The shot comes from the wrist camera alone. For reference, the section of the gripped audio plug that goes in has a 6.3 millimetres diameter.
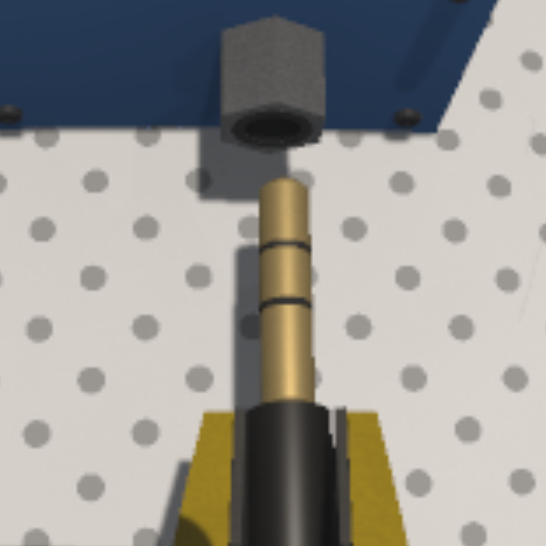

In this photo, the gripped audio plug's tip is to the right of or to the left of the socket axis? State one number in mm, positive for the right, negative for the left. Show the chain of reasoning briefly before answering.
Tip at [283, 185], socket at [272, 129]
Gap along the axis ≈ 6.8 mm
Pushed straight in, it lands at [282, 137]
Its miss has a component of 10.2 px to the right
Scale that way ≈ 7.92 px/mm
Offset = 10.2 / 7.92 = 1.3 mm
Answer: 1.3

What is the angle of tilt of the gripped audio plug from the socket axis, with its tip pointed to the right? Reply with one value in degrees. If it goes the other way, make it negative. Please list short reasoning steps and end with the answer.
Tip at [283, 185]
30 mm back along its center line: [288, 413]
If it were straight, that would be at [288, 418]
The difference has a component of 0.4 px to the left
At about 8.52 px/mm, that's 0.4 / 8.52 = 0.0 mm
Its rear end leans asin(0.0 / 30) = 0° that way
Answer: 0

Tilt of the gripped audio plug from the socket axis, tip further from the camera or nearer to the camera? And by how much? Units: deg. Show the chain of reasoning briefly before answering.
Tip at [283, 185]
30 mm back along its center line: [288, 413]
If it were straight, that would be at [288, 418]
The difference has a component of 4.3 px nearer to the camera
At about 1.85 px/mm, that's 4.3 / 1.85 = 2.3 mm
Its rear end leans asin(2.3 / 30) = 4° that way, so its tip points further from the camera
Answer: Further, 4°
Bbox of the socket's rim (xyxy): [244, 116, 300, 141]
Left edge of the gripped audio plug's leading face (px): [266, 186]
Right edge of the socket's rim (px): [300, 128]
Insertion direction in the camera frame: [-0.02, -0.99, 0.16]
